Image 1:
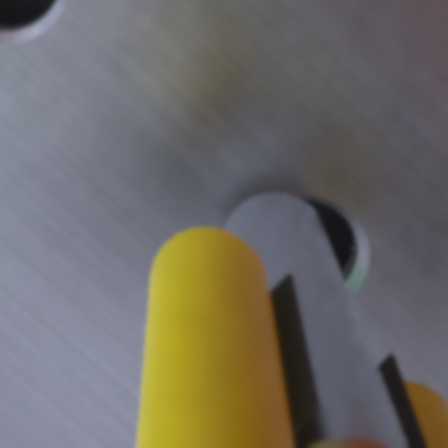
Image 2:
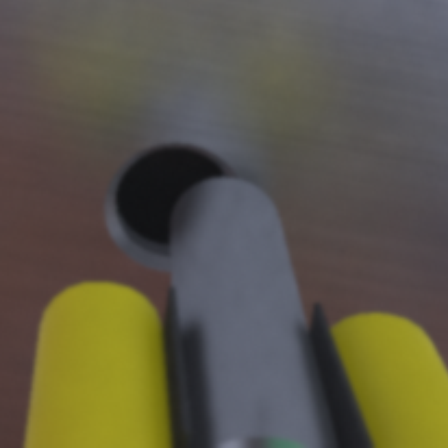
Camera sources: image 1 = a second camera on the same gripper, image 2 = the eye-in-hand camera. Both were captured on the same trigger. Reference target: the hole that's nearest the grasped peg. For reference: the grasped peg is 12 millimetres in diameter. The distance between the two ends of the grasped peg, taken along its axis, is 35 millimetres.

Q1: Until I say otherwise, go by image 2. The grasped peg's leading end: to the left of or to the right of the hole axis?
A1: right
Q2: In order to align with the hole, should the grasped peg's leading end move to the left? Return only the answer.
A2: yes
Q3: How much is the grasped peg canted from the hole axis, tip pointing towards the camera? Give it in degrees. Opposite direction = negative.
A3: 0
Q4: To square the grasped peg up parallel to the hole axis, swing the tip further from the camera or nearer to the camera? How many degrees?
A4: 0°
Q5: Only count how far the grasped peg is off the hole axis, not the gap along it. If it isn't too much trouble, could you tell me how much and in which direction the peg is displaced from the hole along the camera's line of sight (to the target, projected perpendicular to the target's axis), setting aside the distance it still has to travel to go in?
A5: 1.9 mm away from the camera
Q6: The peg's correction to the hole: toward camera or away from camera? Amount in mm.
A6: Toward camera, 1.9 mm.
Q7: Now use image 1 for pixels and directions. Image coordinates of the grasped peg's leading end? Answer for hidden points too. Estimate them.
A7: (272,235)
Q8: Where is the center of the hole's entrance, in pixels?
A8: (303,256)
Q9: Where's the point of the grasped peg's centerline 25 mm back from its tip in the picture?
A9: (317,406)
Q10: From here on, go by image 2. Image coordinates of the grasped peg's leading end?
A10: (224,223)
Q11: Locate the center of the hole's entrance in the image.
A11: (174,208)
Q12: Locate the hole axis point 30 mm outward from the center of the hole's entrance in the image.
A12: (204,426)
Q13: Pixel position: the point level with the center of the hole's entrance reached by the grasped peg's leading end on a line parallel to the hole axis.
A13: (222,215)
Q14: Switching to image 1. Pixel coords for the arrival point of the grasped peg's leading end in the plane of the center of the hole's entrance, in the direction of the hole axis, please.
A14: (270,228)
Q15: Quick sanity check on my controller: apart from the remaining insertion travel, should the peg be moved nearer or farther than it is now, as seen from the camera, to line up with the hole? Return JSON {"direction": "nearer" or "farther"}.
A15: {"direction": "farther"}
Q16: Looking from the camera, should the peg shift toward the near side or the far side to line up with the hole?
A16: Far side
